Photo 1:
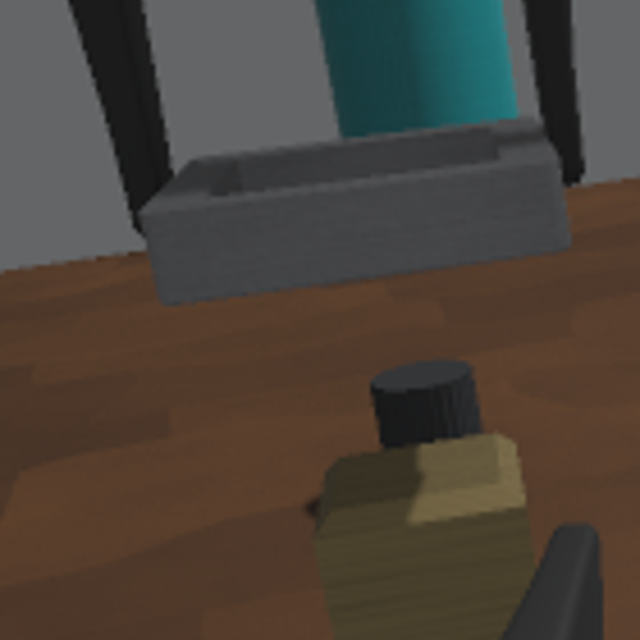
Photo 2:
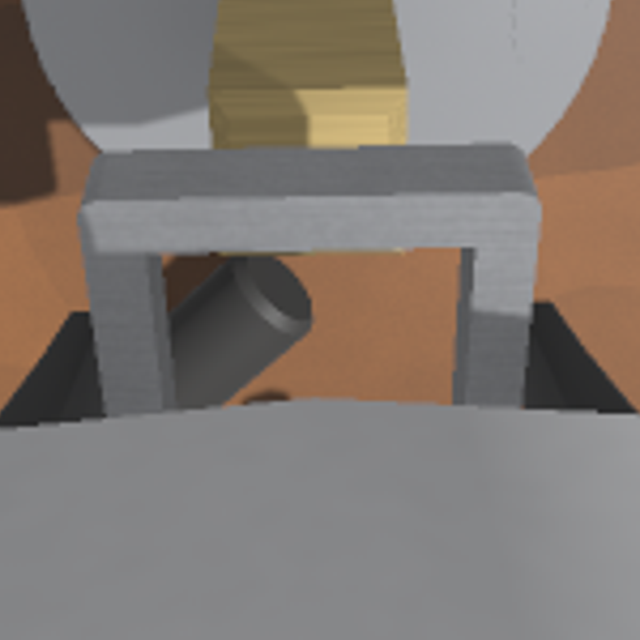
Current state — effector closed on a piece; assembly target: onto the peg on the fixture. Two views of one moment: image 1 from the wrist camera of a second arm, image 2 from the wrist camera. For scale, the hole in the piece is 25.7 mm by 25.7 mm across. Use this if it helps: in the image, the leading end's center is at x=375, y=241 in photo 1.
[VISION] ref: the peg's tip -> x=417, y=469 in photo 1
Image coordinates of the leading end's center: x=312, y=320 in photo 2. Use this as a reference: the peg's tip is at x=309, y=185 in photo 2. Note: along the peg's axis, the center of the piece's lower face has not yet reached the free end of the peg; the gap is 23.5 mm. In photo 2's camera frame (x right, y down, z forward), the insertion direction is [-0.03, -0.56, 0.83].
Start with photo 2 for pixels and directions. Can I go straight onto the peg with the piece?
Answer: Yes. It's lined up and straight, so push it straight on.
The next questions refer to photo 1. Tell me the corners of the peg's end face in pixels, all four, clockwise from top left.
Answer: x=339, y=457, x=494, y=432, x=501, y=482, x=331, y=510
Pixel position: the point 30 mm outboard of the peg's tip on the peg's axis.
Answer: x=363, y=175
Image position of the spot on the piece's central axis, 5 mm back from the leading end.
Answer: x=365, y=190
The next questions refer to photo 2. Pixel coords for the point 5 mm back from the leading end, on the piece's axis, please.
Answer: x=313, y=355
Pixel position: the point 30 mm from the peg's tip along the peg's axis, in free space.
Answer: x=313, y=368
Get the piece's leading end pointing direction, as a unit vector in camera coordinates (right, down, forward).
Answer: [-0.03, -0.56, 0.83]
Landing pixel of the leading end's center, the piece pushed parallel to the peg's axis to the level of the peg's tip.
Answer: x=309, y=183
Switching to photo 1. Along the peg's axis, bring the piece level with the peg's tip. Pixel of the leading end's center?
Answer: x=417, y=468
